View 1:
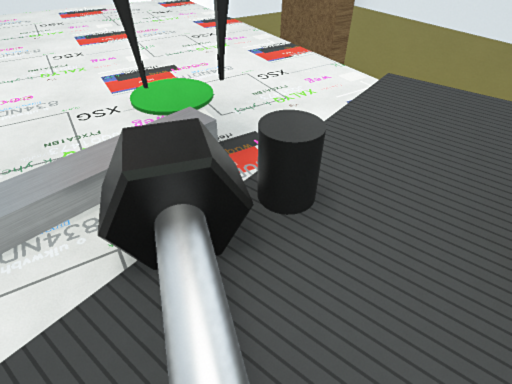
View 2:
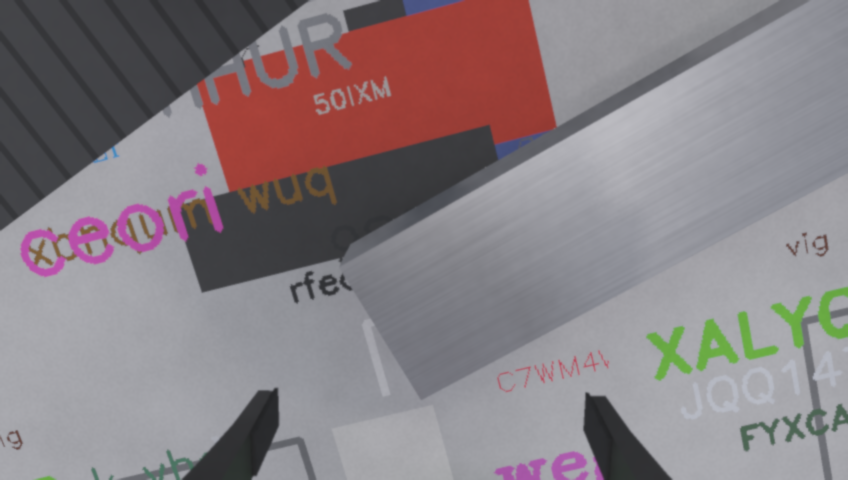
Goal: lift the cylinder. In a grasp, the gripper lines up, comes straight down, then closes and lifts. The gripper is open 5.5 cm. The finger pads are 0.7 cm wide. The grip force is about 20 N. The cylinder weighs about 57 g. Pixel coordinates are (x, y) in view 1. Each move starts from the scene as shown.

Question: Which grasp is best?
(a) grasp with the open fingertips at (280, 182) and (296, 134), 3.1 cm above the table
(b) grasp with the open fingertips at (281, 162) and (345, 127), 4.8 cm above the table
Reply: (a)

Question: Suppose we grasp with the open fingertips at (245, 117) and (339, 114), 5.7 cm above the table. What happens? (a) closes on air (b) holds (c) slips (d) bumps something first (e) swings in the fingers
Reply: a

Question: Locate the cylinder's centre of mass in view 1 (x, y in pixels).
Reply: (288, 162)

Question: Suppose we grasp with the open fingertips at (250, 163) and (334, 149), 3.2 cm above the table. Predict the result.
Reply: It's held firmly, and lifts cleanly.

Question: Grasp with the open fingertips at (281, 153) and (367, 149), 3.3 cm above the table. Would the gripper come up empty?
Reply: Yes

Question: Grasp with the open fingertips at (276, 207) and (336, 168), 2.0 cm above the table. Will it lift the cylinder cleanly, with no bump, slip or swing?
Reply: No
